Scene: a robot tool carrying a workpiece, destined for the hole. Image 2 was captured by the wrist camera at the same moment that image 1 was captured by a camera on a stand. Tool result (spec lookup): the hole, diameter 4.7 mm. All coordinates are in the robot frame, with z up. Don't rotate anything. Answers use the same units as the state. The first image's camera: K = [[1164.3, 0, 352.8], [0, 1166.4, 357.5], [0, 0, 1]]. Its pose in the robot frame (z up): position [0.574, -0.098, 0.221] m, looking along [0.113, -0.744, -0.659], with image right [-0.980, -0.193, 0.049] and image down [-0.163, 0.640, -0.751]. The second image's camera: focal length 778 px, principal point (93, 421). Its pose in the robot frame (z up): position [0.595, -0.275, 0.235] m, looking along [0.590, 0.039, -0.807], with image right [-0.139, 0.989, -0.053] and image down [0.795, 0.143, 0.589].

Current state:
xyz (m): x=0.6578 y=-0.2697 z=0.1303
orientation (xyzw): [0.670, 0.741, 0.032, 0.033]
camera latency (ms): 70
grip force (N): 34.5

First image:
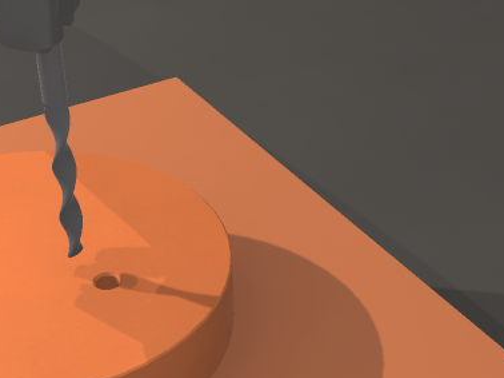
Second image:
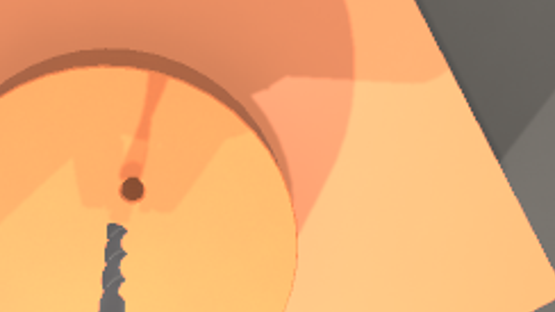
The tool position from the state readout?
x=0.6578 y=-0.2697 z=0.1303

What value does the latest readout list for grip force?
34.5 N
